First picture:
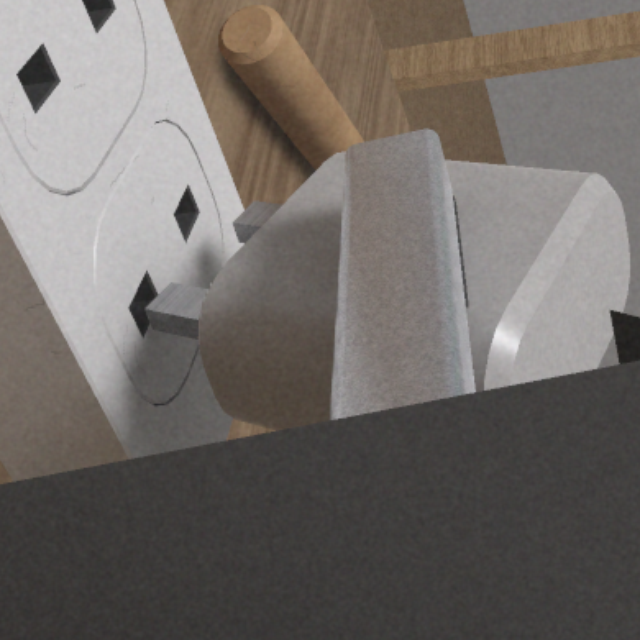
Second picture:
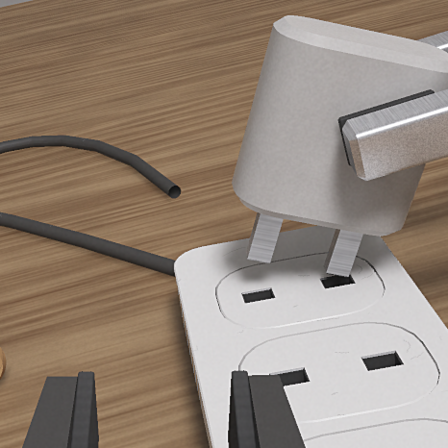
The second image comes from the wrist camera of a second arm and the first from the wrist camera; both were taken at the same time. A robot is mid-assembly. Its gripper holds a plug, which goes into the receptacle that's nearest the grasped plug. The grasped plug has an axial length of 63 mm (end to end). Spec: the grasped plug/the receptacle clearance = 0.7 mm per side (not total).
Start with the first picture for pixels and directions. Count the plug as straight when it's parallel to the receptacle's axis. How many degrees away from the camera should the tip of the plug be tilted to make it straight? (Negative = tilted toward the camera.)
-17°
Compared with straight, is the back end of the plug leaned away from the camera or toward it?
Toward the camera
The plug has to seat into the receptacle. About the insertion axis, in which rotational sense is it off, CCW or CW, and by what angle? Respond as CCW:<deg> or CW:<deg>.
CW:4
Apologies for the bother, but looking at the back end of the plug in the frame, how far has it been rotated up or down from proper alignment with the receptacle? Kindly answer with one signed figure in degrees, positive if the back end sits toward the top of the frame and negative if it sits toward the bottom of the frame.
-12°
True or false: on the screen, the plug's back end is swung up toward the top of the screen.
False
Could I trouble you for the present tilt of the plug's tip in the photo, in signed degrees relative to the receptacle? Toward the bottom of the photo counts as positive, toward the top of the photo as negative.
-12°
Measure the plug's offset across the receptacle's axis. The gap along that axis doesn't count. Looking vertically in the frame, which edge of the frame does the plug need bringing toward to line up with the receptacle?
The top edge
